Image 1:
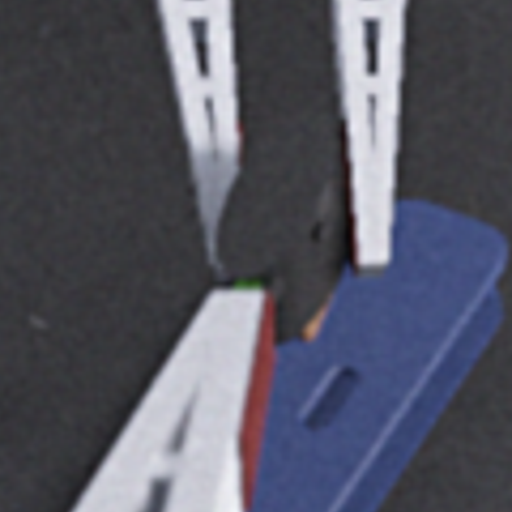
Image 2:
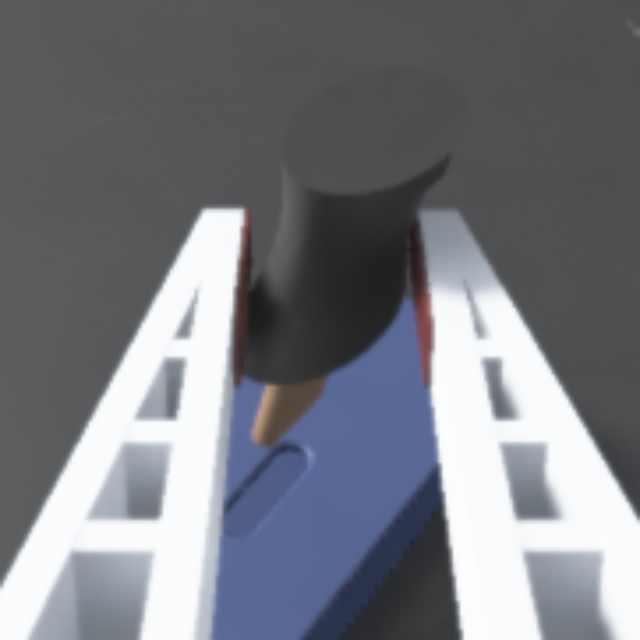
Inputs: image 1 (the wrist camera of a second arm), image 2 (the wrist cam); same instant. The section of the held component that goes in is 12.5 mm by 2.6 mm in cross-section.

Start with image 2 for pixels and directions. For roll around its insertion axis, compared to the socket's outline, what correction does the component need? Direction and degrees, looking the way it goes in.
Clockwise 4°
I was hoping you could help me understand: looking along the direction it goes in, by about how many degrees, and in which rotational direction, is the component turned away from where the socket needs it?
4° counterclockwise
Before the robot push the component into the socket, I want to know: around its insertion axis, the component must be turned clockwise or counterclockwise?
Clockwise
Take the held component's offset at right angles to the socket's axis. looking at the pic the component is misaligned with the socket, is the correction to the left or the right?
to the left
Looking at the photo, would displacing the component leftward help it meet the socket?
Yes
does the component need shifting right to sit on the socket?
no
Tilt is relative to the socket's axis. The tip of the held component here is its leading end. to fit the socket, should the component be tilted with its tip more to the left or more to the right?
right
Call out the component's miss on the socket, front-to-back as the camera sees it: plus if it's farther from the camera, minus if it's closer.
-2.3 mm
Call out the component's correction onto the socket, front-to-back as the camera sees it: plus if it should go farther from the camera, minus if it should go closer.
+2.3 mm
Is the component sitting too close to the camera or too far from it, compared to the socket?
Too close
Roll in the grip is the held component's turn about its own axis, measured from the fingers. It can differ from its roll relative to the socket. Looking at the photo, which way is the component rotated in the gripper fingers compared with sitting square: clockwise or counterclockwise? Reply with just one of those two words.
clockwise
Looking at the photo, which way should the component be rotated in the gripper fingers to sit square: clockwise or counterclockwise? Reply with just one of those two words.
counterclockwise
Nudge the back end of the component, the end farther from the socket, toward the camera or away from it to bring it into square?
Toward the camera
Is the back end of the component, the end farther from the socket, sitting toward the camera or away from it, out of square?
Away from it
